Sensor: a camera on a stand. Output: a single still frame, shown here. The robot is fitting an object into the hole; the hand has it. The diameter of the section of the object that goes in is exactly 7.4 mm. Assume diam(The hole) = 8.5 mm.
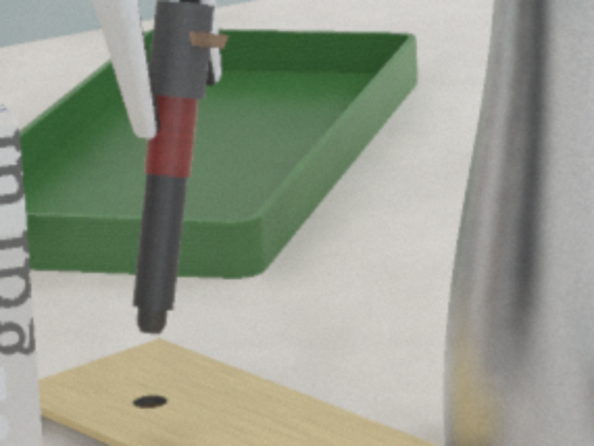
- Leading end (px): (150, 332)
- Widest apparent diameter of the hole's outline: 35 px
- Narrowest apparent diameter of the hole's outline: 13 px
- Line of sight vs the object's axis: 84.0°
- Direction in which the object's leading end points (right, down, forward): [-0.10, 0.99, -0.04]
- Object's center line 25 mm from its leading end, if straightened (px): (143, 235)
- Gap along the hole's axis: 15.7 mm
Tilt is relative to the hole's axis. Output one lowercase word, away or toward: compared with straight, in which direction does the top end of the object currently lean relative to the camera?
away
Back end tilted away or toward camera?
away
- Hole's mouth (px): (150, 401)
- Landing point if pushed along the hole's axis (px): (154, 393)
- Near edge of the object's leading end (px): (150, 334)
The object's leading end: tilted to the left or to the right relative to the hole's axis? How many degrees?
9.9° left
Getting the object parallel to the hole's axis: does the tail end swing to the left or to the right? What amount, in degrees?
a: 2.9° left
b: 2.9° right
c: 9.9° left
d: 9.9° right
c
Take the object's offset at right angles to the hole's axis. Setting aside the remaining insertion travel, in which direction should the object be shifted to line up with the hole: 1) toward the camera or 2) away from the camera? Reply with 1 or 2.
1
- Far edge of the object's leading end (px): (149, 331)
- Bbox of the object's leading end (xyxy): [139, 331, 160, 334]
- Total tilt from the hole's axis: 17.3°
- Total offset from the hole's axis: 5.4 mm
